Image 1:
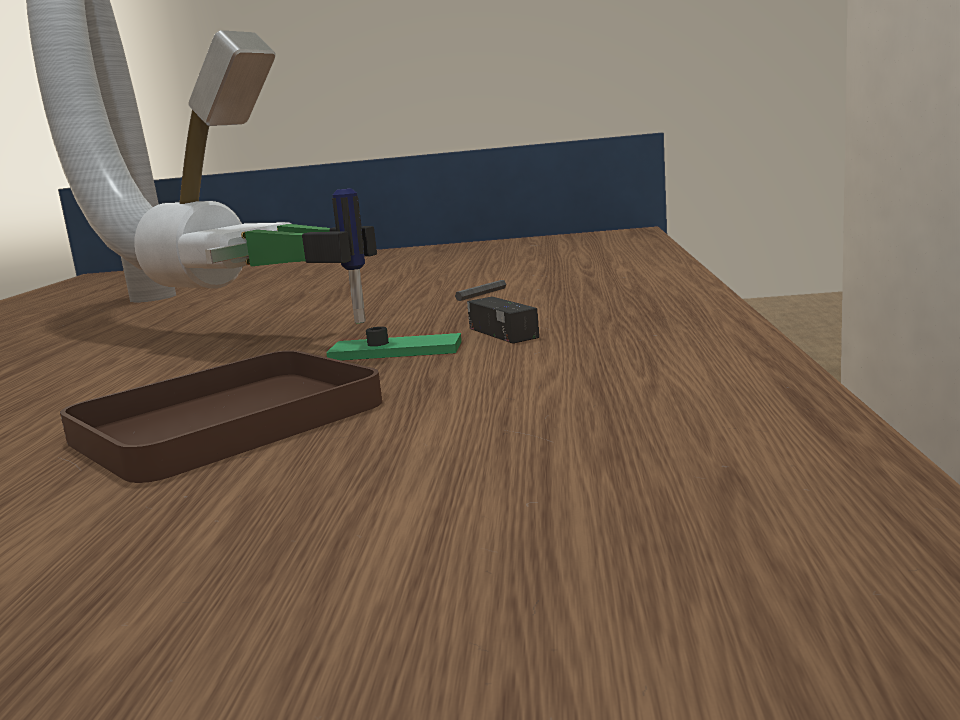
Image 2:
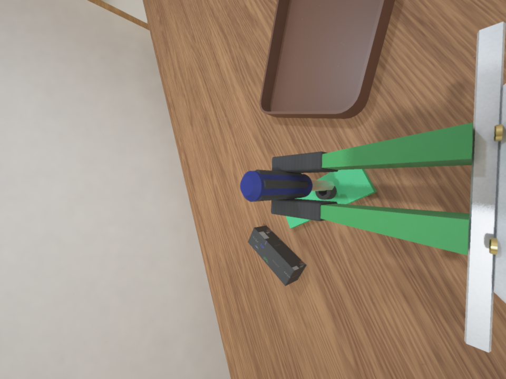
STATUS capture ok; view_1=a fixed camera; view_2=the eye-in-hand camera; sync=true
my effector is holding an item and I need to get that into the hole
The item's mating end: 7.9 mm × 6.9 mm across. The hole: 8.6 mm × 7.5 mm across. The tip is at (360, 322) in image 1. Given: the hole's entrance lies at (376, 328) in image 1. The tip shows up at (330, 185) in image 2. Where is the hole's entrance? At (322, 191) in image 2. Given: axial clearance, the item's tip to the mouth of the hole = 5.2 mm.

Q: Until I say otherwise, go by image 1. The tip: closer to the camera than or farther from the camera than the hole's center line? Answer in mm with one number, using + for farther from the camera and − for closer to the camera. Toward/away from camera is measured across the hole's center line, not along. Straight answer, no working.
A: 2.6
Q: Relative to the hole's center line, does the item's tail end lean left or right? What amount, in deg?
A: 0°
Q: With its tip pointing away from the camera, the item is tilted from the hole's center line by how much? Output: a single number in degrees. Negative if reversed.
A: -1
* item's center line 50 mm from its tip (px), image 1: (351, 249)
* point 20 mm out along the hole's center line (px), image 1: (372, 300)
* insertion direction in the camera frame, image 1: [0.09, 0.96, 0.25]
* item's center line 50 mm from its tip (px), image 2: (292, 185)
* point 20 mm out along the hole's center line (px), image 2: (309, 191)
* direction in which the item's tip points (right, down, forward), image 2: [0.73, -0.02, 0.68]
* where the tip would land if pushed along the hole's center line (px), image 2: (333, 185)
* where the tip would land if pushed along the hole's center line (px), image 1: (361, 329)
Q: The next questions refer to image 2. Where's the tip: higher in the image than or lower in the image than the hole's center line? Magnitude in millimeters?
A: higher, 4.8 mm
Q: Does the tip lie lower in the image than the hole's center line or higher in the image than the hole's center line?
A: higher
